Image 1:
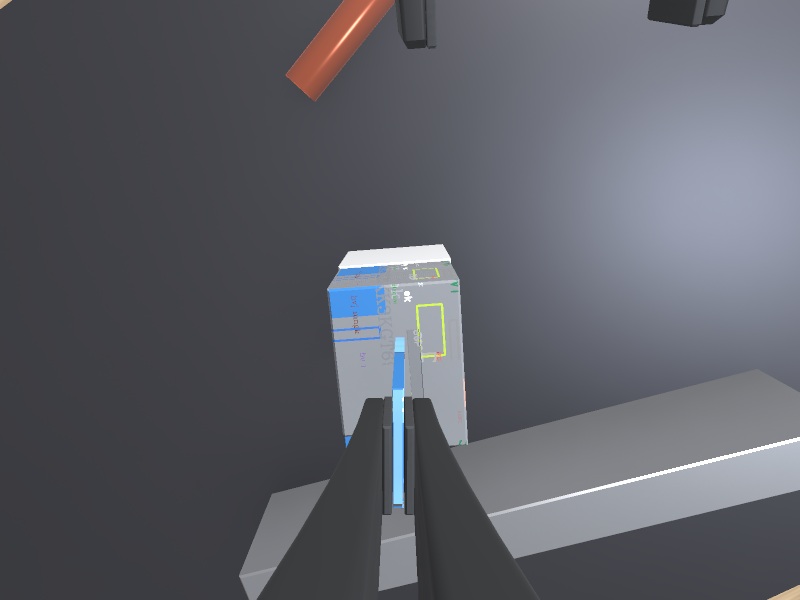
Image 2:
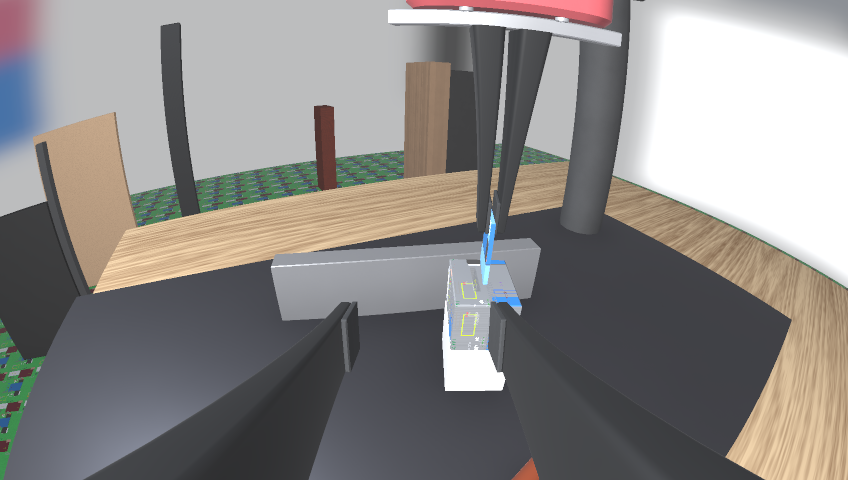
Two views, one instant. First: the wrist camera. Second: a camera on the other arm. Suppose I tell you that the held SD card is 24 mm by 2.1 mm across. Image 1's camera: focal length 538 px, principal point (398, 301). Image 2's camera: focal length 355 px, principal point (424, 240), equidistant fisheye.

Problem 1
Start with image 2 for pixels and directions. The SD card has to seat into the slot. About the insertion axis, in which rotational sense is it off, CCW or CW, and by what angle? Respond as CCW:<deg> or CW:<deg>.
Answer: CW:4
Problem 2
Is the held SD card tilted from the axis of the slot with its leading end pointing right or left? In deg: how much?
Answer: 1 deg left
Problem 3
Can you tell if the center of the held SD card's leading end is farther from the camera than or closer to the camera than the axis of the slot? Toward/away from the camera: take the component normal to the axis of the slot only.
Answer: Farther
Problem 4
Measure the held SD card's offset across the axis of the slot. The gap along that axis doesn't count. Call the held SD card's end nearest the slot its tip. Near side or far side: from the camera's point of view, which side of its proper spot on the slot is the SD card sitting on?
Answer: Far side
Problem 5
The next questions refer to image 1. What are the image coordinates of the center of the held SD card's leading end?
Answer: (399, 385)
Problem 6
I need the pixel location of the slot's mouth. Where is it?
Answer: (416, 377)
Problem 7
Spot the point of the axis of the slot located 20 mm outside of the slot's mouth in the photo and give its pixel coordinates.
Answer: (418, 413)
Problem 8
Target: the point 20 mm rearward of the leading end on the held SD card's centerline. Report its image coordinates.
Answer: (398, 421)
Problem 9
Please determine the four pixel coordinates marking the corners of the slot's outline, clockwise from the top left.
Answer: (406, 329), (419, 329), (425, 423), (413, 424)
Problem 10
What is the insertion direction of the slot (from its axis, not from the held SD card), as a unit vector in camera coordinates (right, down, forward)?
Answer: [0.01, -0.23, 0.97]
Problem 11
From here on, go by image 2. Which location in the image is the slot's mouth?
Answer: (474, 277)
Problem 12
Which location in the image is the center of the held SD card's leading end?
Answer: (483, 271)
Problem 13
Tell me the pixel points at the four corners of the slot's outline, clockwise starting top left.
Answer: (469, 265), (474, 265), (481, 291), (474, 291)
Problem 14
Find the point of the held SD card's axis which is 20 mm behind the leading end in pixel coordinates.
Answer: (488, 236)
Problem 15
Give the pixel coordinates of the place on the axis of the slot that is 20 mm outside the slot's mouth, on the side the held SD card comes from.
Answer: (478, 242)
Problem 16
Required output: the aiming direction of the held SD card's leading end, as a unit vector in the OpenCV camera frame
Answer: [-0.04, 0.89, 0.46]
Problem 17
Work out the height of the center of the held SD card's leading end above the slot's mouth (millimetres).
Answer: 3.6
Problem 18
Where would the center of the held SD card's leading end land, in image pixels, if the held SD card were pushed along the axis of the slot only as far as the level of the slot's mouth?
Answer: (482, 277)
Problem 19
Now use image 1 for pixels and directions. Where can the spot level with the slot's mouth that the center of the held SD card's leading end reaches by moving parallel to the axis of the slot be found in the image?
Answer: (399, 379)
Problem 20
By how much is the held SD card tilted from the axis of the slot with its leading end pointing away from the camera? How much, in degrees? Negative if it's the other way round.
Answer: 1
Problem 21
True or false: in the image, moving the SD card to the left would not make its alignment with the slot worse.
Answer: False
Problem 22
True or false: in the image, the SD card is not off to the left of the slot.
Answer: False
